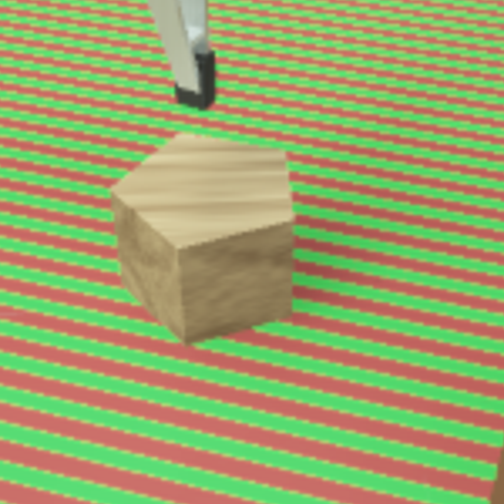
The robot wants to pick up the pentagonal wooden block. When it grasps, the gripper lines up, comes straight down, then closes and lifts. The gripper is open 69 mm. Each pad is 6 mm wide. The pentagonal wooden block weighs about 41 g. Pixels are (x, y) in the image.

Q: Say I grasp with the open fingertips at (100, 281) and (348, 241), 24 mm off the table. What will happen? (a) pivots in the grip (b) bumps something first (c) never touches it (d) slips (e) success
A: e
